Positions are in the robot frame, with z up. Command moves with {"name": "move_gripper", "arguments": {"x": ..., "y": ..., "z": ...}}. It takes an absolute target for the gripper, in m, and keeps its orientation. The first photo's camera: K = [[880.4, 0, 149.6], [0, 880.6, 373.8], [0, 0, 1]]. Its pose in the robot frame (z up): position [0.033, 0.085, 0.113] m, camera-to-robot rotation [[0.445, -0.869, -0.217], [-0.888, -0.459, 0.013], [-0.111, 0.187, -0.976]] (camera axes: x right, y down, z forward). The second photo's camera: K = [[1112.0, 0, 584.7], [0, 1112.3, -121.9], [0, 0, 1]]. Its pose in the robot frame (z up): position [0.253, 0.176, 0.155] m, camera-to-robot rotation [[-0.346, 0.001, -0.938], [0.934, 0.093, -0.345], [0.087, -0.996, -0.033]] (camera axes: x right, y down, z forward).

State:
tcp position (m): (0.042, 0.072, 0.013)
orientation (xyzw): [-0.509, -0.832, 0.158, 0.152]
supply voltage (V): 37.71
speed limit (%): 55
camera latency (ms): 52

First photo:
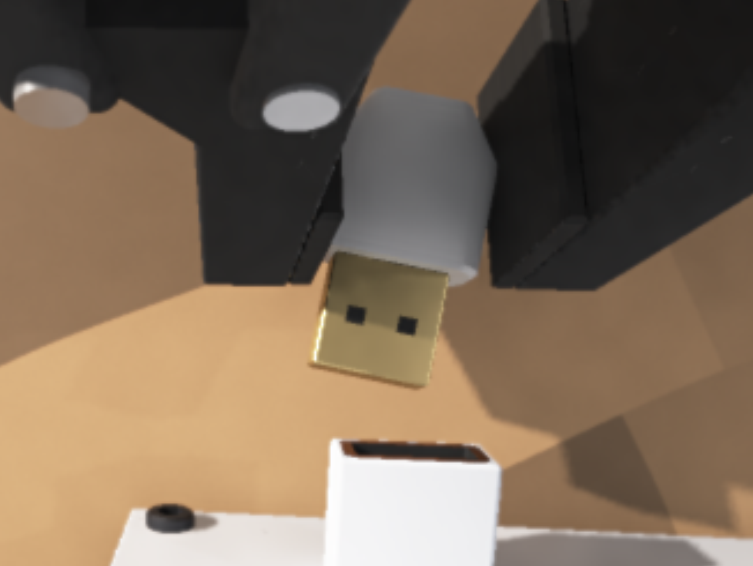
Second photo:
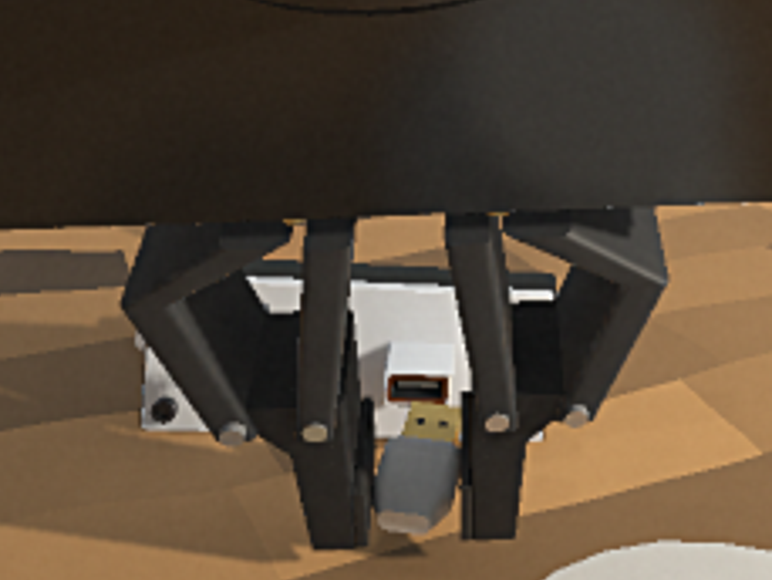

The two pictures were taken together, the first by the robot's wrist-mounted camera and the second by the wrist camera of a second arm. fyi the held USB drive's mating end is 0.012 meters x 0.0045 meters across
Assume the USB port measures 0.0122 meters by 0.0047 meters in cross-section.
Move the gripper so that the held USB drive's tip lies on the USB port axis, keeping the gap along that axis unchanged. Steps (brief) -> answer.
Now at (0.042, 0.072, 0.013)
Move by (0.002, -0.005, 0.001)
x: 0.042 + 0.002 = 0.044
y: 0.072 - 0.005 = 0.067
z: 0.013 + 0.001 = 0.014
=> {"name": "move_gripper", "arguments": {"x": 0.044, "y": 0.067, "z": 0.014}}
